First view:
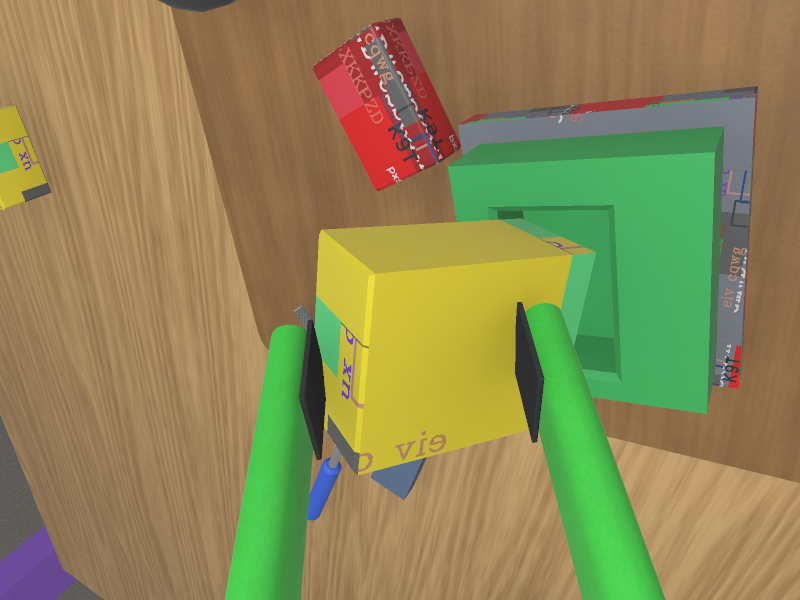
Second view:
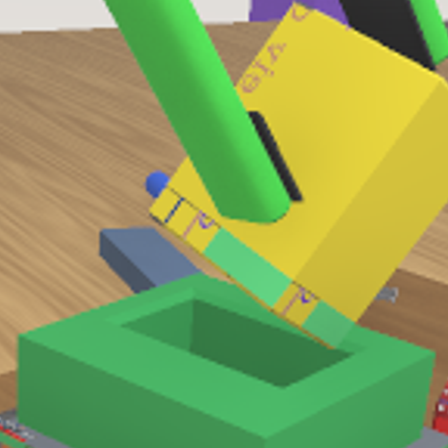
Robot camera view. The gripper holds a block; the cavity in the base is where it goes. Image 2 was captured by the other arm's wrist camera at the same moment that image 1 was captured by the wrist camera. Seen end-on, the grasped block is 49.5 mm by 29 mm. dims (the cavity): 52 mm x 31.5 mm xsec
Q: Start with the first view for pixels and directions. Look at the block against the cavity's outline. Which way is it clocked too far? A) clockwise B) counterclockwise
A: A
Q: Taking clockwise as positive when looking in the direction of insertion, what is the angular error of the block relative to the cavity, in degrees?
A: 10°
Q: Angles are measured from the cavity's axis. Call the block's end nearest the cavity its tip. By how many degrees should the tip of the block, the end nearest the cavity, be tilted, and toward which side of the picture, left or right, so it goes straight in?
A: 35° to the left
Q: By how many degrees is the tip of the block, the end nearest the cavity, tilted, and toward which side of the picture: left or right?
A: 35° to the right
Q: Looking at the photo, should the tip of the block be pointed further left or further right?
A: It should be pointed further left.
